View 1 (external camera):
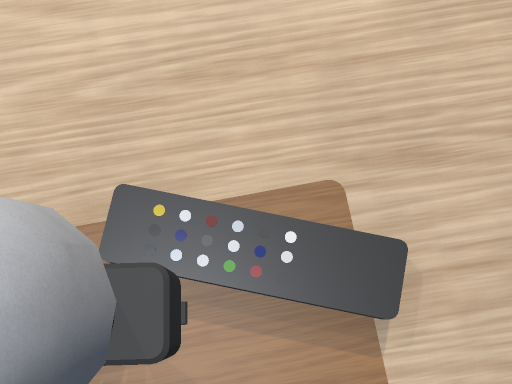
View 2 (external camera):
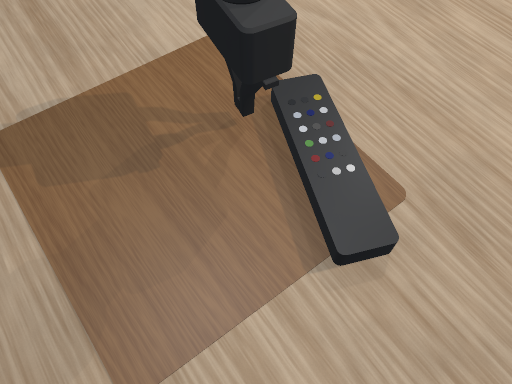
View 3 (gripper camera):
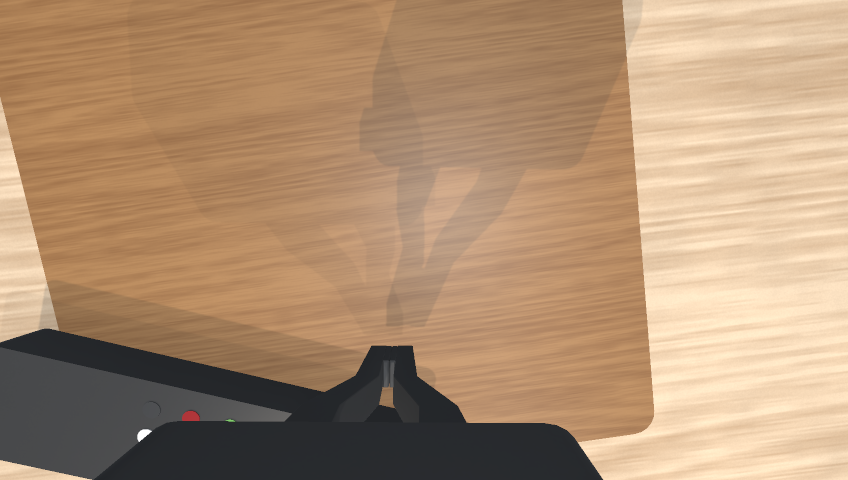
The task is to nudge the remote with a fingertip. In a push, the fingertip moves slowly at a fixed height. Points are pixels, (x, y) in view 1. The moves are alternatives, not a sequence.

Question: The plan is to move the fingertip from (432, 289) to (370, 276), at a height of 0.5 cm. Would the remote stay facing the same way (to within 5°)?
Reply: Yes

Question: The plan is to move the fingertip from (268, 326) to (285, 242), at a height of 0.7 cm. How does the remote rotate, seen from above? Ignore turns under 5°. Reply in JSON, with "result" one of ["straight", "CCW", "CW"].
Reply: {"result": "CCW"}

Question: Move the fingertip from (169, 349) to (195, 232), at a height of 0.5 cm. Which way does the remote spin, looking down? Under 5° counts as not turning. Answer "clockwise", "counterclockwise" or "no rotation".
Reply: clockwise

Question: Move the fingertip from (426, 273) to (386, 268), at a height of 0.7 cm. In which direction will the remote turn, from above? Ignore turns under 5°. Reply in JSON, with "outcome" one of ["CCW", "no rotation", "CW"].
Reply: {"outcome": "no rotation"}

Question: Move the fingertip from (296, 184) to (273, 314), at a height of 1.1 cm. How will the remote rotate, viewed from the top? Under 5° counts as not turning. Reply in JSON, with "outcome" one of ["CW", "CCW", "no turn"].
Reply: {"outcome": "CW"}

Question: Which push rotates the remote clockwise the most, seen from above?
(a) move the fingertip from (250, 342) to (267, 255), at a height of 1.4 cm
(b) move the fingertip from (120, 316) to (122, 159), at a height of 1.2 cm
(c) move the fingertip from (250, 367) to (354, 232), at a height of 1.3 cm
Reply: (b)

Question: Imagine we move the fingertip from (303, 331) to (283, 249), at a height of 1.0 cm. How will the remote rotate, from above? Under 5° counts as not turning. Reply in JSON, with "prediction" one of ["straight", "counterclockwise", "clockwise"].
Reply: {"prediction": "counterclockwise"}

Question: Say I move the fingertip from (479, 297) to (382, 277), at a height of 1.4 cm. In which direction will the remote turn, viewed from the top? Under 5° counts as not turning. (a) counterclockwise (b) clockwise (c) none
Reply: c

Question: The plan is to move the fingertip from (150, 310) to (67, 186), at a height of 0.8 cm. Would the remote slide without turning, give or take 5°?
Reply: No.

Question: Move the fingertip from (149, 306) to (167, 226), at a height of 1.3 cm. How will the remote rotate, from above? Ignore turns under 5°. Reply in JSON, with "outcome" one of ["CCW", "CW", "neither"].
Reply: {"outcome": "CW"}

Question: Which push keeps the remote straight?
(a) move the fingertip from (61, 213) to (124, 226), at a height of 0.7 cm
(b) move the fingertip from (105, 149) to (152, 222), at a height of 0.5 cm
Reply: (a)
